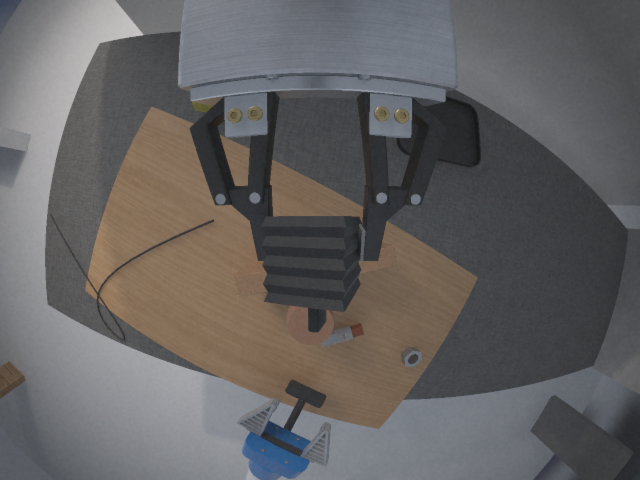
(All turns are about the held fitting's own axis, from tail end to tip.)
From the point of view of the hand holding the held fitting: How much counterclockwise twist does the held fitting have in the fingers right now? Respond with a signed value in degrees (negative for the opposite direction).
-18
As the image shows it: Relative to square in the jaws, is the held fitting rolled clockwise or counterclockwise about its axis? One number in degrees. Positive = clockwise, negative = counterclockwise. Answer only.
18
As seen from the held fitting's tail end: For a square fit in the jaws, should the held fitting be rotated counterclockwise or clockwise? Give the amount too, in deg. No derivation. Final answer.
Counterclockwise, 18 degrees
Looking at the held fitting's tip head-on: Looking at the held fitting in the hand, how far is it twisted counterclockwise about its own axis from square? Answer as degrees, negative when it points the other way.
18
